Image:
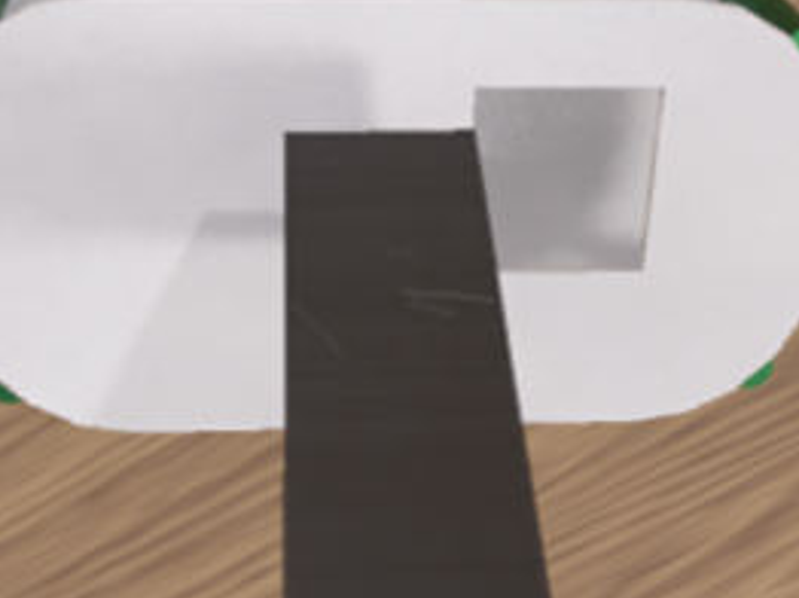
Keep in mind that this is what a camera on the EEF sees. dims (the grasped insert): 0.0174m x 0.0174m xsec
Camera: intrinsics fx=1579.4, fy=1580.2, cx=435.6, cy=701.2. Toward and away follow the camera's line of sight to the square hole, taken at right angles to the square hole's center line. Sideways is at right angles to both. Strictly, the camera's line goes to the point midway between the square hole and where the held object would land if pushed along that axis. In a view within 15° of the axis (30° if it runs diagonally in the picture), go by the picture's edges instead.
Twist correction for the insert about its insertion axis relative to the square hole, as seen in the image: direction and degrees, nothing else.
clockwise 2°
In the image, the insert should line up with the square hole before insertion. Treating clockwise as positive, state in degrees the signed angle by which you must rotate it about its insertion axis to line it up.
+2°
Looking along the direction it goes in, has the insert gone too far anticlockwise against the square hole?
Yes
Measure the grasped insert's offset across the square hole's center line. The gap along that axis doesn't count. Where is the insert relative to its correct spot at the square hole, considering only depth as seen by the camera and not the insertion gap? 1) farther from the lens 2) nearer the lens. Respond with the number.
2
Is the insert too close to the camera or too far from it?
Too close
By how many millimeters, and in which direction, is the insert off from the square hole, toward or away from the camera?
9 mm toward the camera
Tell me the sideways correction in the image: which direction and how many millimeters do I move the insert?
Right, 18 mm
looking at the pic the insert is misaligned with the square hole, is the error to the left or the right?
to the left
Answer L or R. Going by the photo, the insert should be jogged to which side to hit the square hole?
R
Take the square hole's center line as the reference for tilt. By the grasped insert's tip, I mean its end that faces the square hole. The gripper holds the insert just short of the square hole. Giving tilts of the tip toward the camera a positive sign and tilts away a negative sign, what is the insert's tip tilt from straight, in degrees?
+8°
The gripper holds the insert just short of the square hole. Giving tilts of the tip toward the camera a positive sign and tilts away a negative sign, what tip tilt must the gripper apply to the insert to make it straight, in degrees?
-8°
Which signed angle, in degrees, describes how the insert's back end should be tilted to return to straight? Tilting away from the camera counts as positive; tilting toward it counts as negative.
-8°
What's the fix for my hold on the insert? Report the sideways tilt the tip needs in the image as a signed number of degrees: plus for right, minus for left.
-6°
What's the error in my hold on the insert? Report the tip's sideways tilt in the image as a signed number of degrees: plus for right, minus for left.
6°
